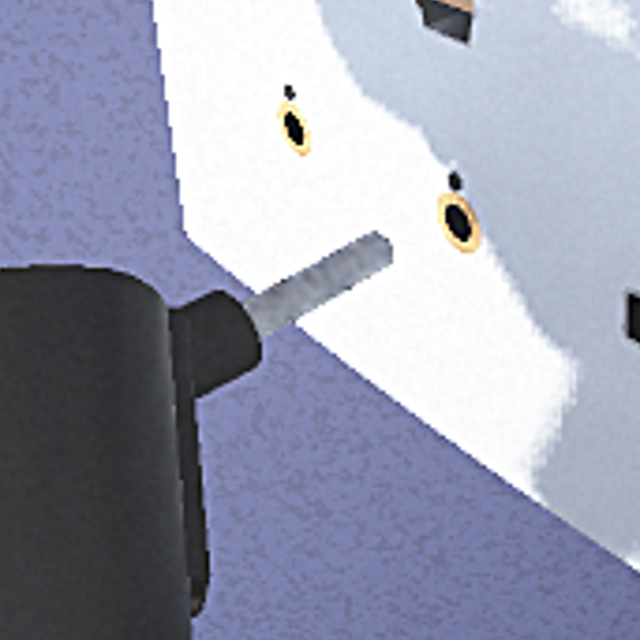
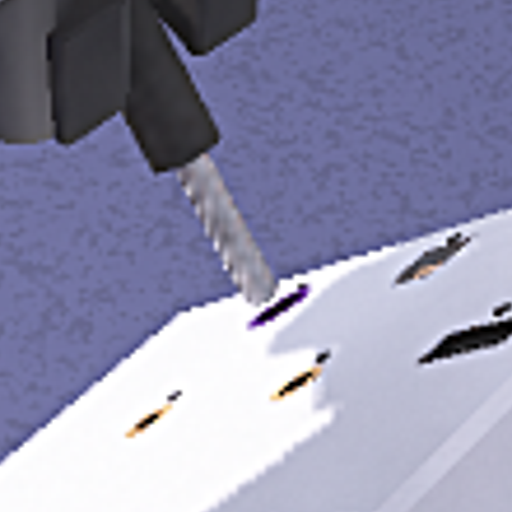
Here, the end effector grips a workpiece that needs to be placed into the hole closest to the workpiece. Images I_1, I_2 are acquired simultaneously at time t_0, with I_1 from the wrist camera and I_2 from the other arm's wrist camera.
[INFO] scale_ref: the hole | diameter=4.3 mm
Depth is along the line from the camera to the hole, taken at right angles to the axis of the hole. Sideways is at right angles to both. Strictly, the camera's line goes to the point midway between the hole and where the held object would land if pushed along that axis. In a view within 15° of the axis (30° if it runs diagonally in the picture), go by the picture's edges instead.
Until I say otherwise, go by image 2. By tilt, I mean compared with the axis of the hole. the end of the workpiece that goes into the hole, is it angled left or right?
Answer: left
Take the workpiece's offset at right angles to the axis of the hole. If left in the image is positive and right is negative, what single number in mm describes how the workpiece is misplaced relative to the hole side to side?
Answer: -2.1 mm
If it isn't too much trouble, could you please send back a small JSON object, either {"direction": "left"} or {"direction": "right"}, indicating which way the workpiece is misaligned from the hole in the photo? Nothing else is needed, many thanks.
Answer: {"direction": "right"}
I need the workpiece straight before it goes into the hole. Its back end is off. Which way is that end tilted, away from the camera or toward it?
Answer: Toward the camera.
